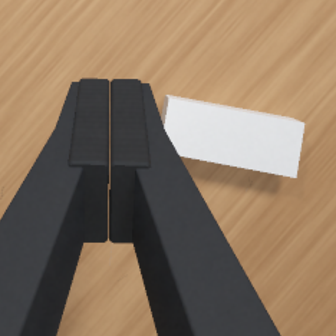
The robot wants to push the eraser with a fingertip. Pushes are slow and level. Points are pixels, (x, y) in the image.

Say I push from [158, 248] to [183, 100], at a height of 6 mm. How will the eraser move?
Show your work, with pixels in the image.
In the image, it goes mostly up.
The center of mass is at [227, 134].
The push's line passes left of the center of mass.
Pushing up, left of the center of mass, turns it clockwise.
Answer: It slides, and turns clockwise by about 50° (seen from above).
